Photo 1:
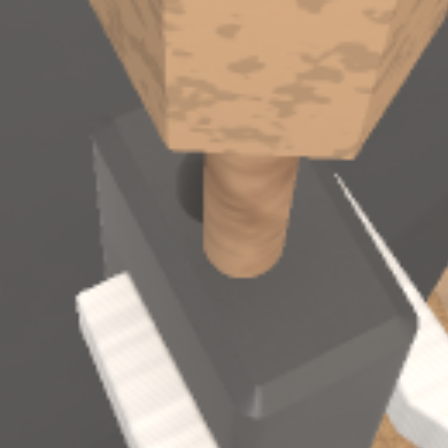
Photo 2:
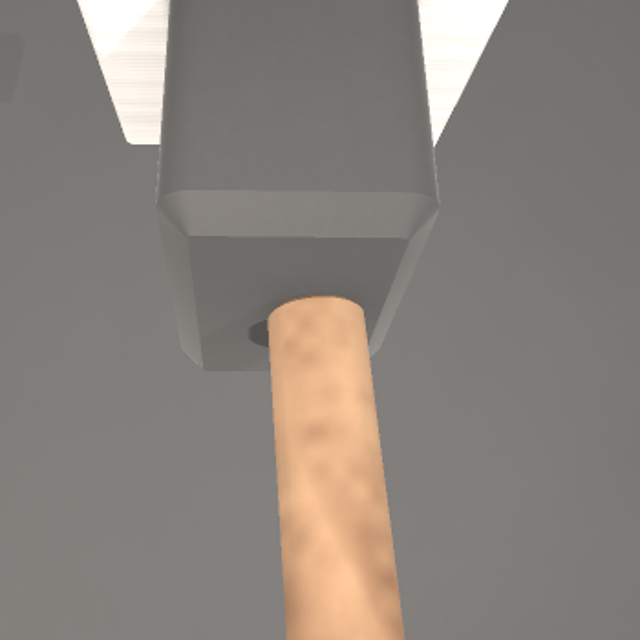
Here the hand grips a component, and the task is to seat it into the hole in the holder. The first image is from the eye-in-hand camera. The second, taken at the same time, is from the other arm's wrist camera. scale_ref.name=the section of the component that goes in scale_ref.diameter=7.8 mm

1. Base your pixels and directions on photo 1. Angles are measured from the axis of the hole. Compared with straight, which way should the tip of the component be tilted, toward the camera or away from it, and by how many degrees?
Toward the camera, 5°
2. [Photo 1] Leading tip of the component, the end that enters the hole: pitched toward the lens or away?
Away
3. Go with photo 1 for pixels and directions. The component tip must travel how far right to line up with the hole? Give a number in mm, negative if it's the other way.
-2
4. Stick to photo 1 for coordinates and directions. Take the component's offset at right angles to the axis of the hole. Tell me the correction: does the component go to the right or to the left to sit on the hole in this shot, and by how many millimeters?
To the left, 2 millimeters
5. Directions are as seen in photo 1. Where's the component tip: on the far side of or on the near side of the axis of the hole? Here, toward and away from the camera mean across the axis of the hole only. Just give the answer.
near side
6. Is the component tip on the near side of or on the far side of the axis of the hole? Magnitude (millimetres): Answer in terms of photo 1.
near side, 6 mm
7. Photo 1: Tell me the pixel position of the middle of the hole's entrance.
(222, 183)
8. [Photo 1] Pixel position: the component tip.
(243, 239)
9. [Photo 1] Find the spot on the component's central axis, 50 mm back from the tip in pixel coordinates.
(265, 21)
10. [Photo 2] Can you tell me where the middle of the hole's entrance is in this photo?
(298, 333)
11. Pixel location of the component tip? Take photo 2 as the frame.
(315, 313)
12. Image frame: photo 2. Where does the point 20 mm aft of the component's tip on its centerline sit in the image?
(339, 578)
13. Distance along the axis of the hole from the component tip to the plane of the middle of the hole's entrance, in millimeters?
0 mm
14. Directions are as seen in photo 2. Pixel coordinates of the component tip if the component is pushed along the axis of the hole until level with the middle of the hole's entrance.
(315, 308)
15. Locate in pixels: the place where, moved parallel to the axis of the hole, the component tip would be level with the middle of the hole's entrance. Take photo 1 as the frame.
(243, 241)
